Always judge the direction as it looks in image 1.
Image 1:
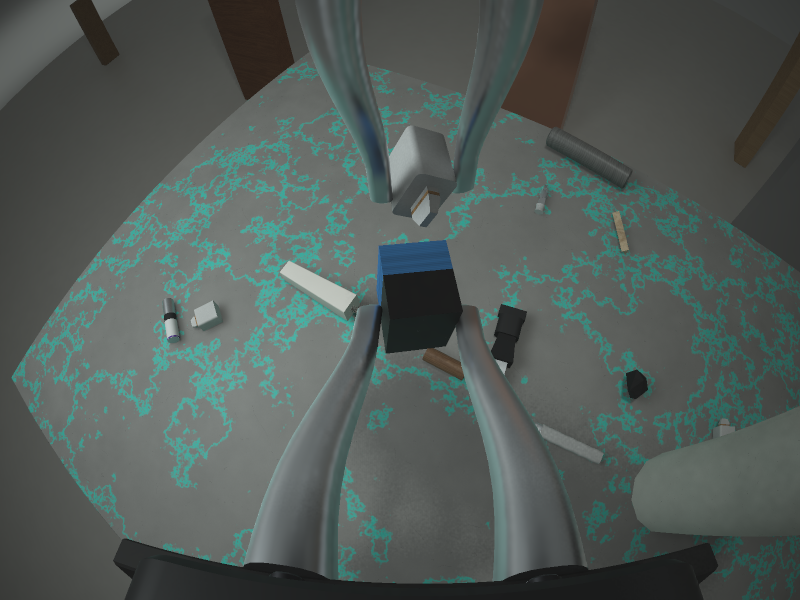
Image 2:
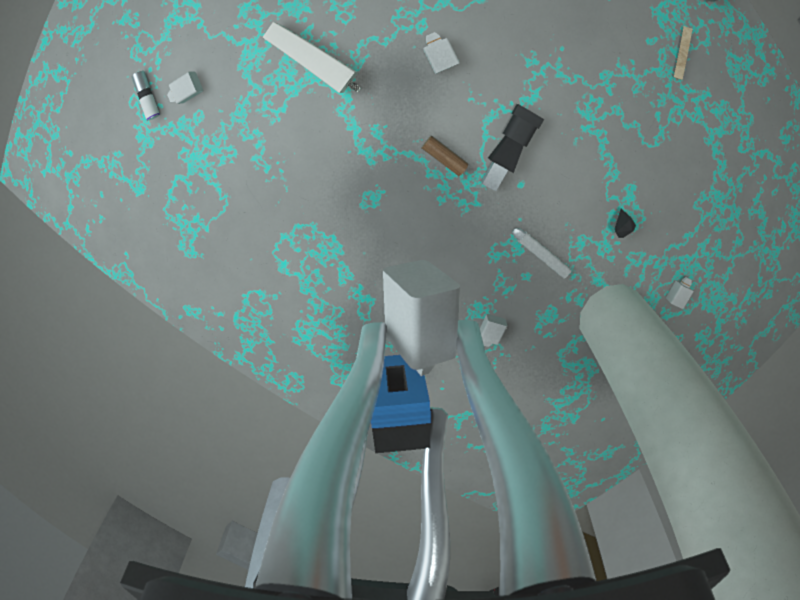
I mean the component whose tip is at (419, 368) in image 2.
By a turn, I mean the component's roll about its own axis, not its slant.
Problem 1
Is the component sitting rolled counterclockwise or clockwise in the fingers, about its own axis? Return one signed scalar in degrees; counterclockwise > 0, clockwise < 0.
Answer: -27
